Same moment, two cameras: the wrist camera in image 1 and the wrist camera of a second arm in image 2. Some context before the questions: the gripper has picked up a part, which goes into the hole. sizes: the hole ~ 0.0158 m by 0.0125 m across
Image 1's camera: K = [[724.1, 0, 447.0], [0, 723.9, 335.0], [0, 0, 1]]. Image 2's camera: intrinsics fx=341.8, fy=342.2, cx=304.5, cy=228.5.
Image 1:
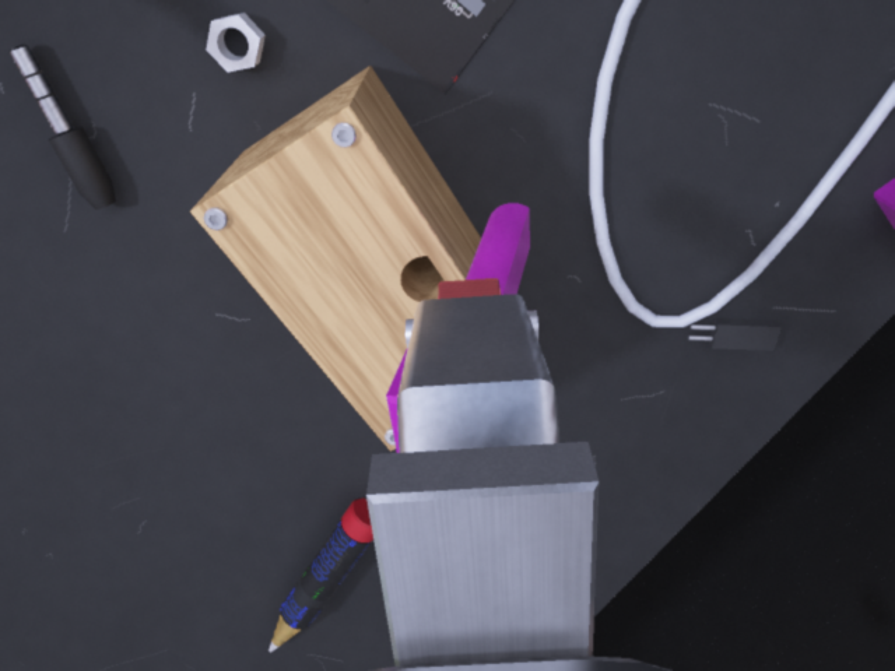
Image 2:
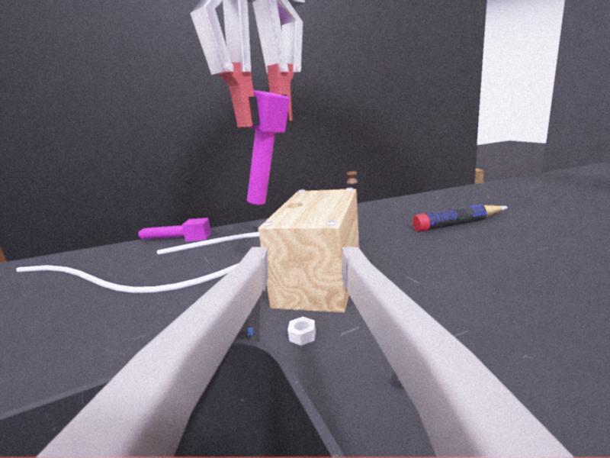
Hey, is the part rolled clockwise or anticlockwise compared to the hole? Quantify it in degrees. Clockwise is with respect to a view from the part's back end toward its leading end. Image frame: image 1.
clockwise, 27.7°

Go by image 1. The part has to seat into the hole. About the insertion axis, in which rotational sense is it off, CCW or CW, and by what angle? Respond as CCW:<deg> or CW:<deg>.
CW:27.7

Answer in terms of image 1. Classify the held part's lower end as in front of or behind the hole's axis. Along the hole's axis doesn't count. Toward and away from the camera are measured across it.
in front

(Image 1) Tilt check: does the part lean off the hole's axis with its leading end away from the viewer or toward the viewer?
toward

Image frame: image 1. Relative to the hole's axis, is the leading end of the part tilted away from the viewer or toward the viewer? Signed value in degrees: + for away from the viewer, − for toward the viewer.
-7.9

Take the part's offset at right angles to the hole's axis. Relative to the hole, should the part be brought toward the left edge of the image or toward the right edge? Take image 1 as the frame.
It should be brought toward the left edge.

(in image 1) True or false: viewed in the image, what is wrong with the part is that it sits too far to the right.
True

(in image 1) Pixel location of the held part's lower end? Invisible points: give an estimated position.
(514, 225)

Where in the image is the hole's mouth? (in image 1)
(426, 279)

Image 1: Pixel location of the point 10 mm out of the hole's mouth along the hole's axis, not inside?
(425, 294)

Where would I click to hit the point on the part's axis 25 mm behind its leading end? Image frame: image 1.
(499, 273)

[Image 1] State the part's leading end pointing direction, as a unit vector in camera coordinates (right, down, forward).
[0.23, -0.61, 0.76]

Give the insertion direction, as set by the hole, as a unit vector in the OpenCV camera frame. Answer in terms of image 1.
[0.00, -0.49, 0.87]

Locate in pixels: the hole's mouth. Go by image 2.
(293, 205)

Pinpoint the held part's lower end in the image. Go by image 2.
(256, 201)

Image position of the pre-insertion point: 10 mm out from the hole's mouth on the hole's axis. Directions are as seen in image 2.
(292, 193)

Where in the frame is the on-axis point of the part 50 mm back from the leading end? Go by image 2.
(263, 142)

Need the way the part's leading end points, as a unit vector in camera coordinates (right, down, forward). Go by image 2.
[-0.18, 0.91, 0.39]

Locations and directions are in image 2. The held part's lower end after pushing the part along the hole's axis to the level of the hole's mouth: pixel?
(257, 207)

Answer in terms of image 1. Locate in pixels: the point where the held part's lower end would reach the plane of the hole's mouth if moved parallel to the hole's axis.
(513, 219)
